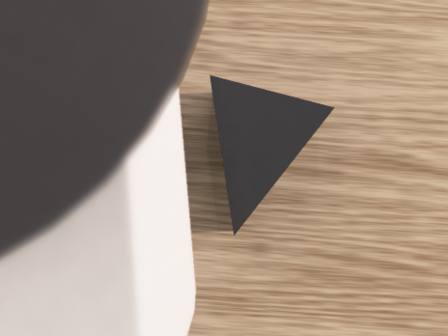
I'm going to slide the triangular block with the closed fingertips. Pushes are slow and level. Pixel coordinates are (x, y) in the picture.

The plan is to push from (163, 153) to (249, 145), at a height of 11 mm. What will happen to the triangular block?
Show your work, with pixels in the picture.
In the picture, it goes mostly right.
The center of mass is at (257, 142).
The push's line passes through the center of mass.
Pushing right, through the center of mass, slides it with almost no turn.
Answer: It slides along with almost no turn.
